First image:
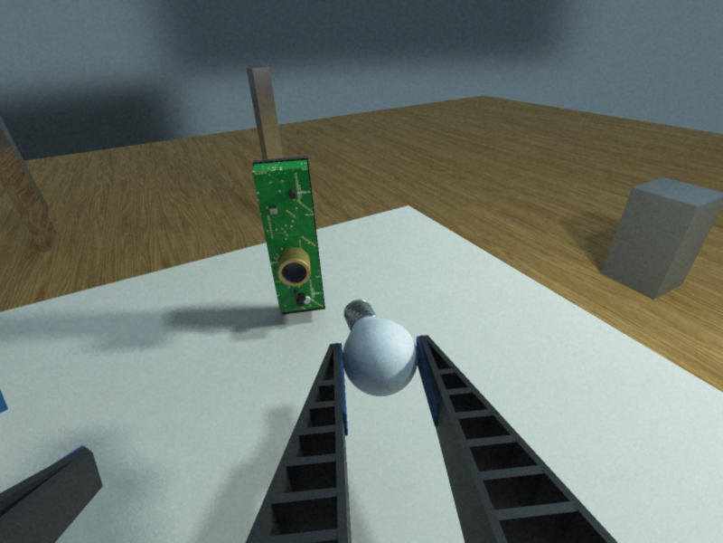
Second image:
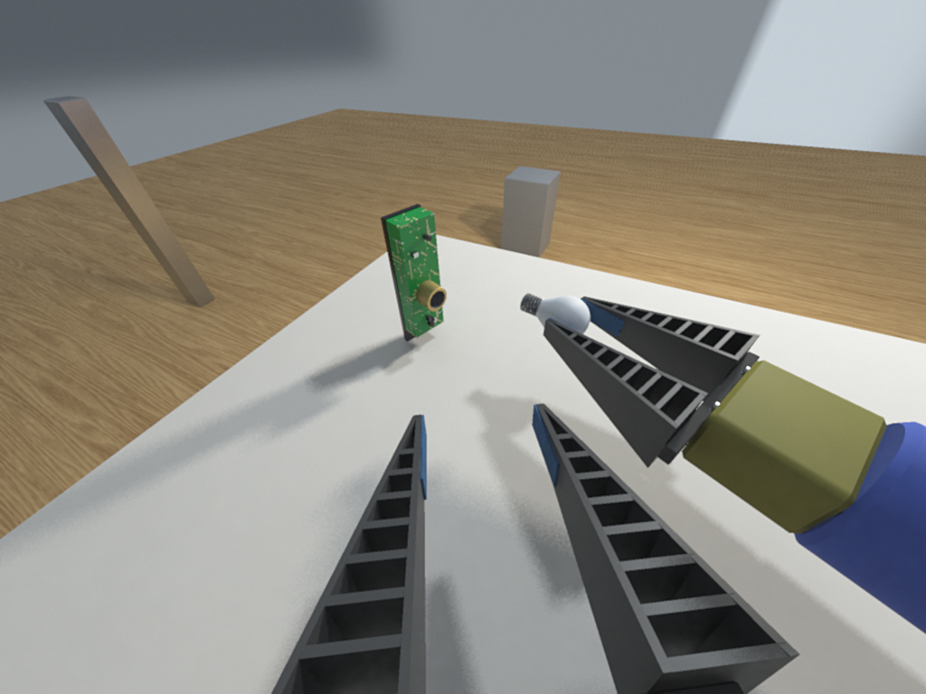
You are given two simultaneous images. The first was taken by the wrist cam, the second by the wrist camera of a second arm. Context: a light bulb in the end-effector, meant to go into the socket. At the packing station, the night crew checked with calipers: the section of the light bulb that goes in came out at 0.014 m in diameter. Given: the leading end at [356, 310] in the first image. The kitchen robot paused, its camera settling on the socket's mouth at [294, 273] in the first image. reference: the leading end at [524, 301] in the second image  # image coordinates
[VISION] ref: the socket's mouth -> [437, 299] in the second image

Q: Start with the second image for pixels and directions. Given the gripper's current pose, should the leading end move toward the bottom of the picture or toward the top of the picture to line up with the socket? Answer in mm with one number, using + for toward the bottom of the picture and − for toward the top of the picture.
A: 31.8
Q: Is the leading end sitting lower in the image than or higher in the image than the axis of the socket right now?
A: higher
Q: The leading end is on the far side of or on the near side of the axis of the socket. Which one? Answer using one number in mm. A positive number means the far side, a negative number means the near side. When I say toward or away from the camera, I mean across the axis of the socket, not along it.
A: 11.8
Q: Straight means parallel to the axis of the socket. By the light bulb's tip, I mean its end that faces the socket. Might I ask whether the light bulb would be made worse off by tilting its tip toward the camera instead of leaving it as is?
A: Yes
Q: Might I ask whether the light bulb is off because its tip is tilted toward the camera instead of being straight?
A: Yes
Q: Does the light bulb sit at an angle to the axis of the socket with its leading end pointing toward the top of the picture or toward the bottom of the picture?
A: down
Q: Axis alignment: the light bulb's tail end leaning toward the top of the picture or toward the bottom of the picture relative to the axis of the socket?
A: up
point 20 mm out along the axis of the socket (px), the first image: [294, 291]
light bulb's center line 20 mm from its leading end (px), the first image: [370, 337]
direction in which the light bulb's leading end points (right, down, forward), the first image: [-0.31, -0.52, 0.80]
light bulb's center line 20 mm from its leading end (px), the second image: [549, 311]
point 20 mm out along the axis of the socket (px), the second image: [454, 310]
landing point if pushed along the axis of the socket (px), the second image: [465, 269]
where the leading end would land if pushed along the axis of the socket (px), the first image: [342, 248]
